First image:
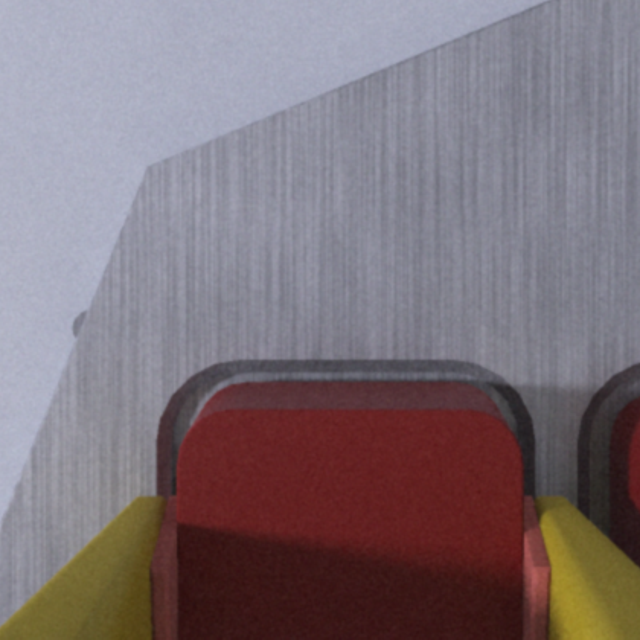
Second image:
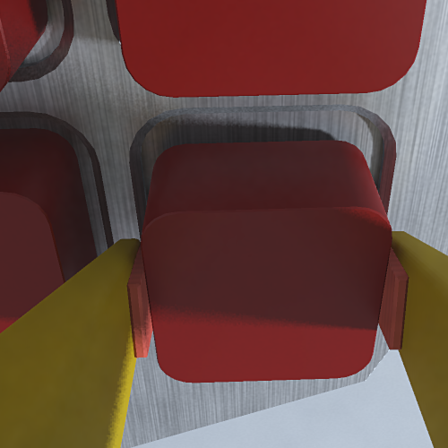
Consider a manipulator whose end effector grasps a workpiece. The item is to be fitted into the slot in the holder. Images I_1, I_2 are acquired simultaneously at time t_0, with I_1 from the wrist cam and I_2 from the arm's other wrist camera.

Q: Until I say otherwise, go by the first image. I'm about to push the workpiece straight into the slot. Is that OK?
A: Yes. It's lined up and straight, so push it straight in.
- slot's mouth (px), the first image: [346, 549]
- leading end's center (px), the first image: [350, 534]
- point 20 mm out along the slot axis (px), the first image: [346, 593]
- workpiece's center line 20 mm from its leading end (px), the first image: [350, 577]
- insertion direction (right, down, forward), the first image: [-0.01, -0.01, 1.00]
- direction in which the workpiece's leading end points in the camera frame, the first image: [0.00, -0.01, 1.00]
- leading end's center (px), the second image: [259, 229]
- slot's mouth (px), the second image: [262, 220]
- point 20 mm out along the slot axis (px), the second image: [268, 288]
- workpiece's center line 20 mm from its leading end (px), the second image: [265, 297]
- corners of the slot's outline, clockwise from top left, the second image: [133, 118], [392, 112], [365, 302], [158, 307]
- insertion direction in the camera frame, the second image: [-0.02, -0.59, 0.81]
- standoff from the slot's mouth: 0 mm
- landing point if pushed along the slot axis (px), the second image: [259, 228]
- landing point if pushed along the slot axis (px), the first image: [350, 534]
